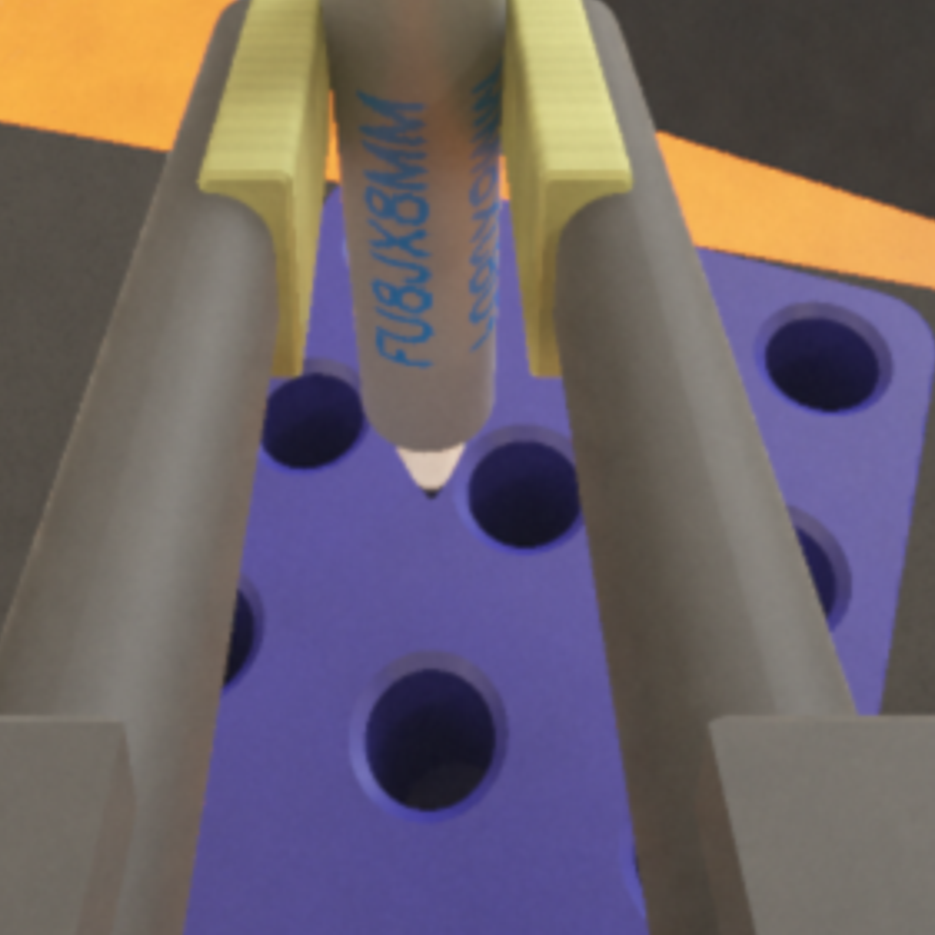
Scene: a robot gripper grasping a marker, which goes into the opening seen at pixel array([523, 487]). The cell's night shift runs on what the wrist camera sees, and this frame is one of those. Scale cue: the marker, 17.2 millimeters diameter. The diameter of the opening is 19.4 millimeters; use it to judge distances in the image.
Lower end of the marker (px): (431, 494)
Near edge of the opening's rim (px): (534, 542)
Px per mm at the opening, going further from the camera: 5.6
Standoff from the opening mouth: 24.7 mm
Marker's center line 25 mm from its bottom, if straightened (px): (411, 402)
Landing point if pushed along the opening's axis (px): (448, 569)
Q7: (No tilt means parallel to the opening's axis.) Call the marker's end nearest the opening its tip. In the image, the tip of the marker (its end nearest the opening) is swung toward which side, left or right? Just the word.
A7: left
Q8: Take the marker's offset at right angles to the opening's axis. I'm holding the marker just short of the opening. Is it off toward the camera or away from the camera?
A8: It's off toward the camera.
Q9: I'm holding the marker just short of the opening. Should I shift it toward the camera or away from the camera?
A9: I should shift it away from the camera.
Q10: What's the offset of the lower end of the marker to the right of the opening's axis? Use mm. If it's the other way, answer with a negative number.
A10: -14.3
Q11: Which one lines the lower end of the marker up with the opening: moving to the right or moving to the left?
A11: Right
